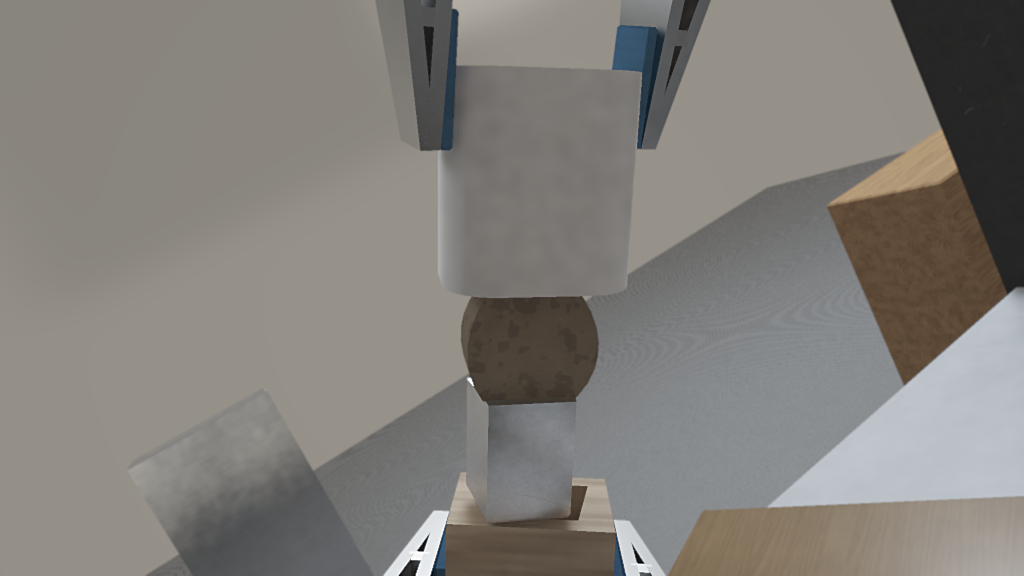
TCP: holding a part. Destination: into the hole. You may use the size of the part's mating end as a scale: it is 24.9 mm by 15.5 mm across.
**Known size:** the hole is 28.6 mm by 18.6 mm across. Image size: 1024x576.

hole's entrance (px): (531, 499)
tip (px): (522, 502)
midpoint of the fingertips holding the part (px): (534, 145)
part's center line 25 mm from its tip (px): (525, 404)
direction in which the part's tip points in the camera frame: [-0.02, 0.97, 0.26]
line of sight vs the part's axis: 58 degrees
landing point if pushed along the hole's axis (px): (521, 509)
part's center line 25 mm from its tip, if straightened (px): (525, 400)
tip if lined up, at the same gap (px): (531, 493)
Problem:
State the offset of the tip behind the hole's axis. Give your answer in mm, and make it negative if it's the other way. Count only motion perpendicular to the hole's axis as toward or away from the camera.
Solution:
-5
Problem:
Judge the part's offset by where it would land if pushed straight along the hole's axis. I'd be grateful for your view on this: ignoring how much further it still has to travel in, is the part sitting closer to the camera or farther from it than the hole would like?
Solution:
closer
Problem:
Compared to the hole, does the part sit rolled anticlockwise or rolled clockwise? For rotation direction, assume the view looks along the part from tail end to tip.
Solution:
anticlockwise
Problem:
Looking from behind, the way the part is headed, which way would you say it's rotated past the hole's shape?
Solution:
Counterclockwise.
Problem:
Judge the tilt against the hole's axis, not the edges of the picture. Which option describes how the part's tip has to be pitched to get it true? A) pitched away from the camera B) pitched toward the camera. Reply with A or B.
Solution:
B
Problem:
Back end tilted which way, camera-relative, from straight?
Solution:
Toward the camera.
